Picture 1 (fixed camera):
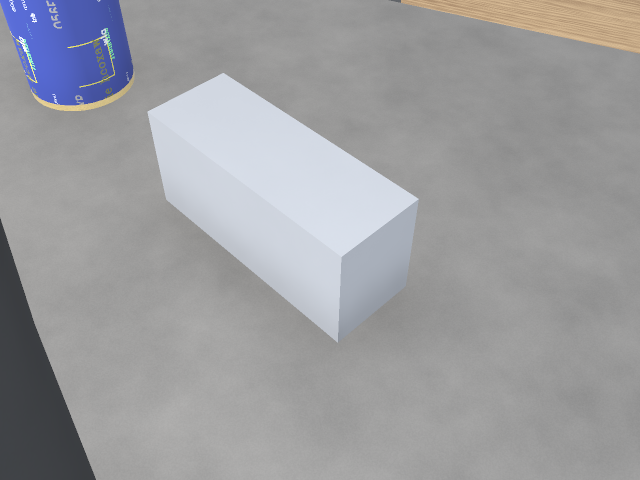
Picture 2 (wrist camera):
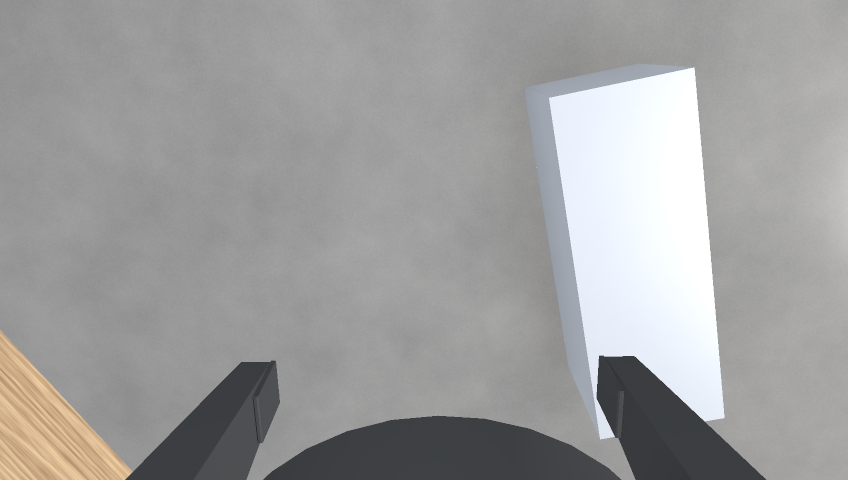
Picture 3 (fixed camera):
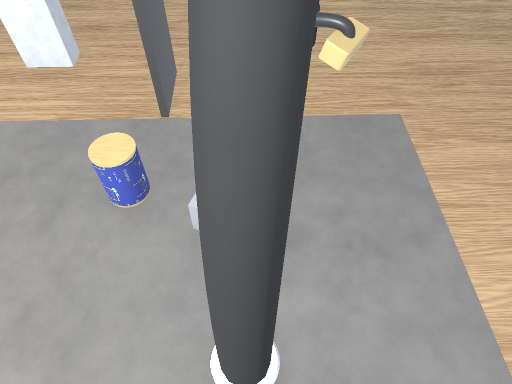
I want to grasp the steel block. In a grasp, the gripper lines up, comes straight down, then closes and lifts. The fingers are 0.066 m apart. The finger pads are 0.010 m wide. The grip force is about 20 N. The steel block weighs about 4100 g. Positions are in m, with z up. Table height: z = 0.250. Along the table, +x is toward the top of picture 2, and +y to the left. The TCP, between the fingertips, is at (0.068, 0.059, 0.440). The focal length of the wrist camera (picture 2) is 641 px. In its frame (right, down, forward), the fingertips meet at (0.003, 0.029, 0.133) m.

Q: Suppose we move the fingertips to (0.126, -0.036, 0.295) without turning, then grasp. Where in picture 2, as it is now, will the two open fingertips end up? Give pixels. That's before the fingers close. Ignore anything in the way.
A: (589, 73) and (757, 69)

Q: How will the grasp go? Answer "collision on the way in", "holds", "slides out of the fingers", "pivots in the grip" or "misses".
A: collision on the way in
